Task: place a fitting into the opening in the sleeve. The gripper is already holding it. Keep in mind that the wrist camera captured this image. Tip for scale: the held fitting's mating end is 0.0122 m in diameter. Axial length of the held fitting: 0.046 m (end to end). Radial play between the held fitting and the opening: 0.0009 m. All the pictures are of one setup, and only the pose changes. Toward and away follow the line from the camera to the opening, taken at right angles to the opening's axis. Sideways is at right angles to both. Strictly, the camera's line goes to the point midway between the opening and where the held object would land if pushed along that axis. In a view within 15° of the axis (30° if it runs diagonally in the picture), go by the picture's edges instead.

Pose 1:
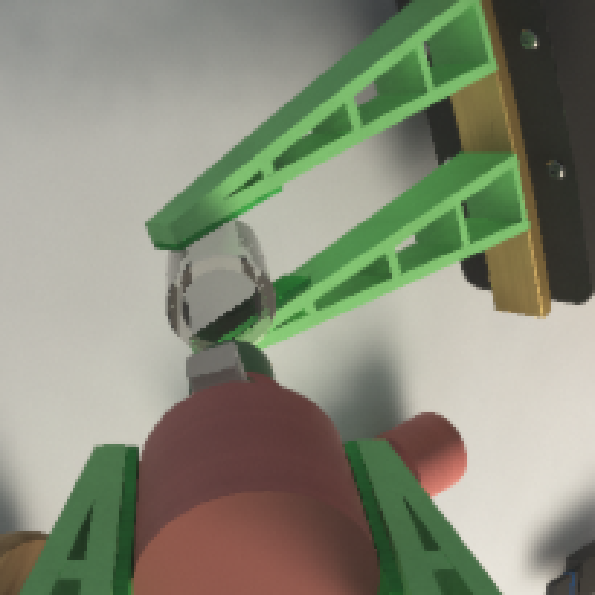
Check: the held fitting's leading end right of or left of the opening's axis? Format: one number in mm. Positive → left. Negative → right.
0.0
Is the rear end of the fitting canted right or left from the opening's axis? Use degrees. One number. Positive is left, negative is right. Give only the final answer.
0
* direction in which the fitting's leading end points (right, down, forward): [0.04, -0.47, 0.88]

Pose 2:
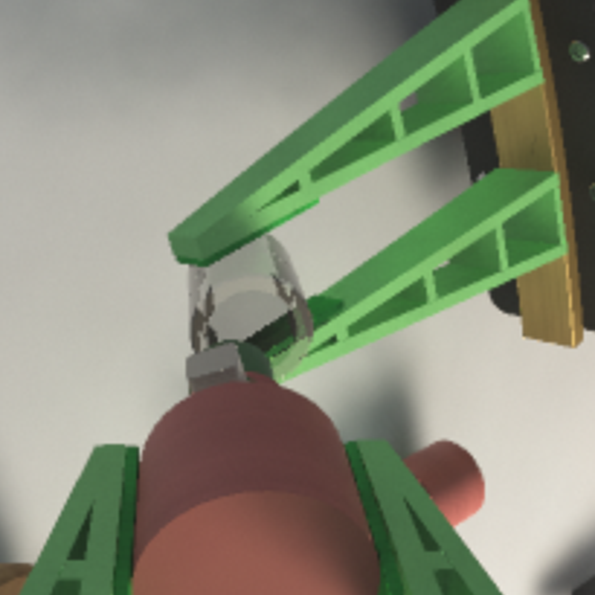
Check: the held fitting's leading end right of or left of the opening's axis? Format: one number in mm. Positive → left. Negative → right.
4.1
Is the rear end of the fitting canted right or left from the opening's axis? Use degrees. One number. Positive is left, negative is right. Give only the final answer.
0
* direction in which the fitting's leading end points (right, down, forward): [0.04, -0.47, 0.88]

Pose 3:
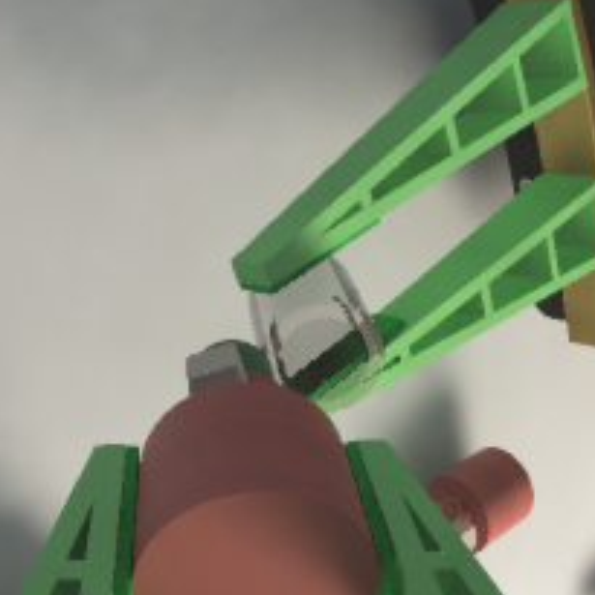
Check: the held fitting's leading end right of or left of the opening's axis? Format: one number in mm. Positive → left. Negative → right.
13.7
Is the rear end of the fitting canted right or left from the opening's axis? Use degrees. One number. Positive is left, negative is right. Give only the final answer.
0
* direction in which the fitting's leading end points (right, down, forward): [0.04, -0.47, 0.88]

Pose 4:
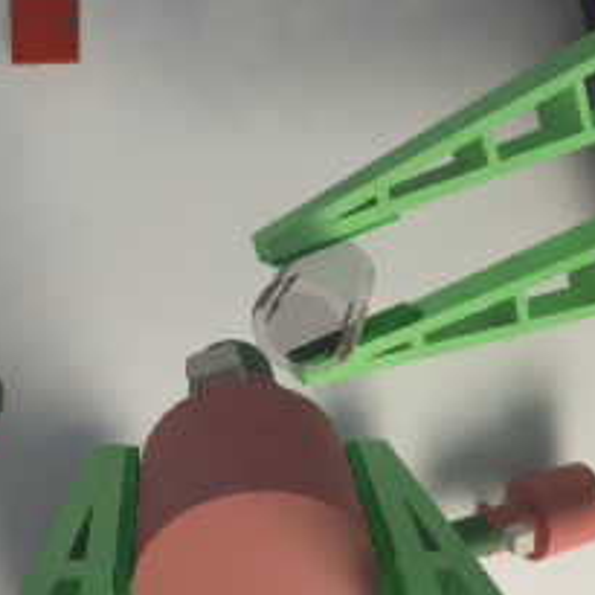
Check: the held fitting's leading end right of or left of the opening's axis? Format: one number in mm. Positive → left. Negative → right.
6.1
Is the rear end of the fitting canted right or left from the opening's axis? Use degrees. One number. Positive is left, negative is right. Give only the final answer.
-18
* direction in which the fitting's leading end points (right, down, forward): [0.04, -0.47, 0.88]

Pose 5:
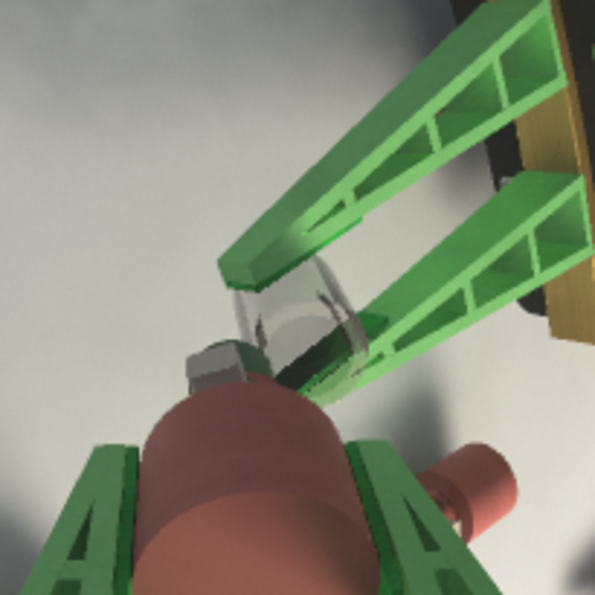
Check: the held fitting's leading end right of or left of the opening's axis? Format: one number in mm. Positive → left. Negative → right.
11.8
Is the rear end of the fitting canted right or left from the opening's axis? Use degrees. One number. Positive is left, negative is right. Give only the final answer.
1
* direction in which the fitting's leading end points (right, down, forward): [0.04, -0.47, 0.88]

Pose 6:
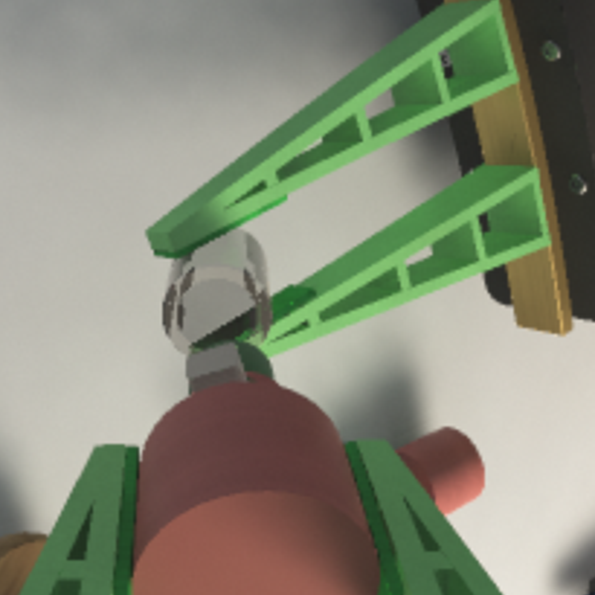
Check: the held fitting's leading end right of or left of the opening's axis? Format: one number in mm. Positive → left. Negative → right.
-2.5
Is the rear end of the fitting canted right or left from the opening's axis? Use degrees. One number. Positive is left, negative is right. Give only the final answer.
-4
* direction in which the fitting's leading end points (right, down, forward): [0.04, -0.47, 0.88]

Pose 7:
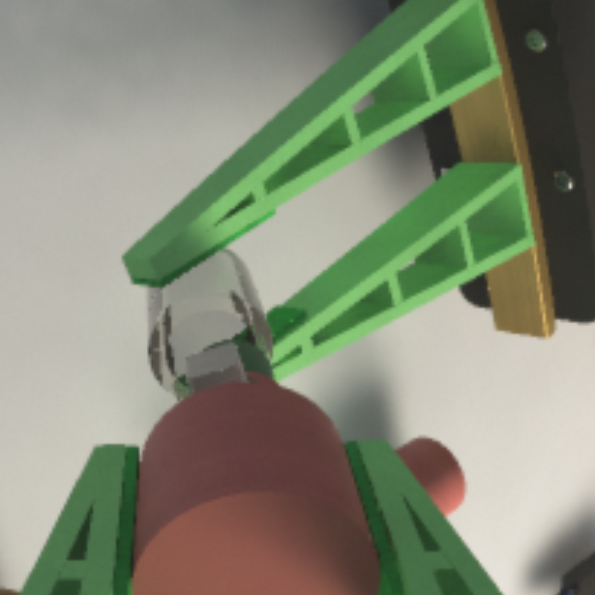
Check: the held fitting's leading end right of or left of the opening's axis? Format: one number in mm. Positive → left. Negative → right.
-2.1
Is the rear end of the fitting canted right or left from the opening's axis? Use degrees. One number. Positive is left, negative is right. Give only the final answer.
2
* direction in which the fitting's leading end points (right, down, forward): [0.04, -0.47, 0.88]

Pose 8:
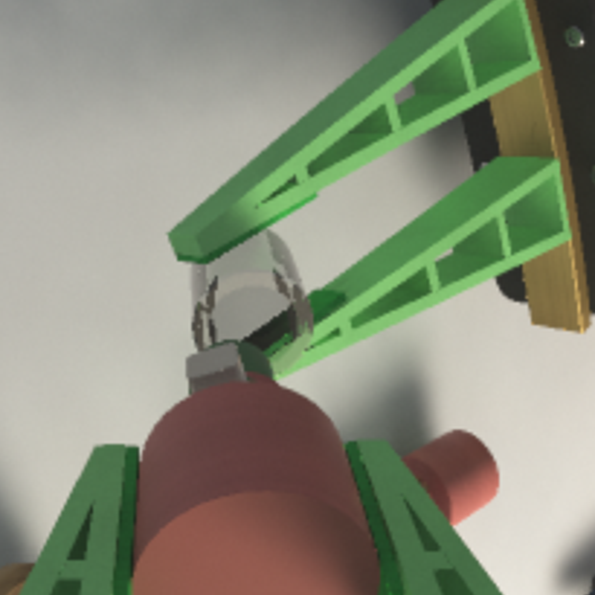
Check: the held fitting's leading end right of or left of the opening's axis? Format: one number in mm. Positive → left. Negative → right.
4.4
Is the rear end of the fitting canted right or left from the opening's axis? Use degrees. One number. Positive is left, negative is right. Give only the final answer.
0
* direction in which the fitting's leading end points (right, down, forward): [0.04, -0.47, 0.88]
